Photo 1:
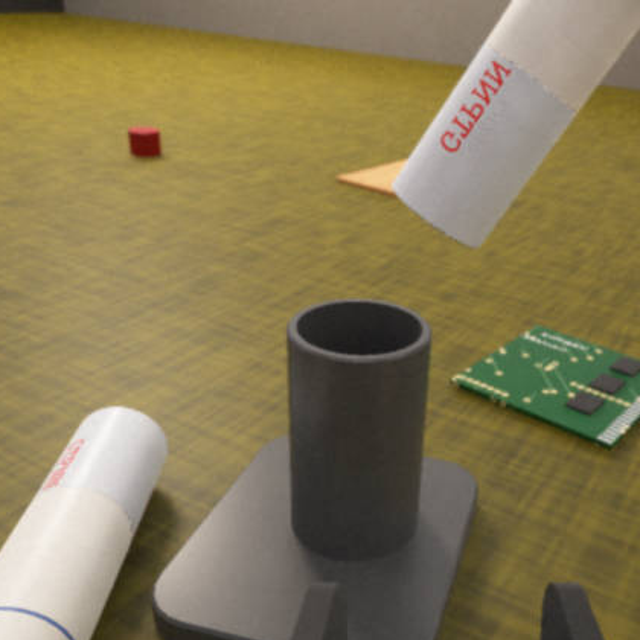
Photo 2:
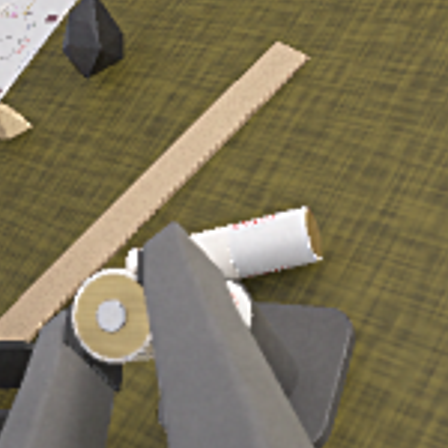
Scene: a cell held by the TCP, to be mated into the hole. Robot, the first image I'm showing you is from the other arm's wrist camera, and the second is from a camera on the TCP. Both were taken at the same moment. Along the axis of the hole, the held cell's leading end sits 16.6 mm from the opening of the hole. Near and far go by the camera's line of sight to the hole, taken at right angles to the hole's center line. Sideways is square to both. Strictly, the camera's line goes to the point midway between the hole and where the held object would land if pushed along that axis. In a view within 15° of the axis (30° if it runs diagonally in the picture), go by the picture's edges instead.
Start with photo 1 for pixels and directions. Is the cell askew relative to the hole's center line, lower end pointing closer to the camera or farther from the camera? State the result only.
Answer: Closer

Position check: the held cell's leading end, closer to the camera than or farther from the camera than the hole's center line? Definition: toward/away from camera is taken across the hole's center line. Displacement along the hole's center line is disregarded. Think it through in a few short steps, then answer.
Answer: Photo 1: lower end at [435, 217], hole at [359, 326]
Photo 2: lower end at [217, 314], hole at [209, 313]
Let g be the gap along the axis, d the offset away from photo 1's camera, and s the offset to the right in photo 1
s ≈ 11.8 mm
In photo 1 it looks 19.1 mm out along the axis: 0.9 g + 0.43 d - 0.02 s = 19.1
In photo 2 it looks 1.5 mm across the axis (right is positive): 0.82 d - 0.58 s = 1.5
Solving: g = 16.6 mm, d = 10.2 mm
Answer: Farther

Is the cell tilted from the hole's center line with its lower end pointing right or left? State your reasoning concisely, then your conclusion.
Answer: Lower end at [435, 217]
30 mm back along its center line: [542, 61]
If it were straight, that would be at [448, 26]
The difference has a component of 98.3 px right
At about 6.4 px/mm, that's 98.3 / 6.4 = 15.4 mm
Its upper end leans asin(15.4 / 30) = 31° that way, so its lower end points left
Answer: Left

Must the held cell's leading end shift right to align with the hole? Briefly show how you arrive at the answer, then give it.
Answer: Lower end at [435, 217], hole at [359, 326]
Gap along the axis ≈ 16.6 mm
Pushed straight in, it lands at [428, 306]
Its miss has a component of 67.6 px right
Scale that way ≈ 5.71 px/mm
Offset = 67.6 / 5.71 = 11.8 mm
Answer: No
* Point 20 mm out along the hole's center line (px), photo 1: [362, 210]
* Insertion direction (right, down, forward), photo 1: [-0.07, 0.88, 0.47]
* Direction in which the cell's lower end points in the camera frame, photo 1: [-0.57, 0.76, 0.33]
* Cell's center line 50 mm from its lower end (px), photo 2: [142, 315]
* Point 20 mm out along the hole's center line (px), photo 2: [179, 275]
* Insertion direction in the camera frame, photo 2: [0.43, 0.51, 0.74]
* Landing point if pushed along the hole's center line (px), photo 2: [241, 345]

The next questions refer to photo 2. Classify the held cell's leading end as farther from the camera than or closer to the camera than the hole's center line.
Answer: Closer

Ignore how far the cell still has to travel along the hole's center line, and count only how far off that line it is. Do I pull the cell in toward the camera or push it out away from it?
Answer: Push it out away from the camera, 15.6 mm.
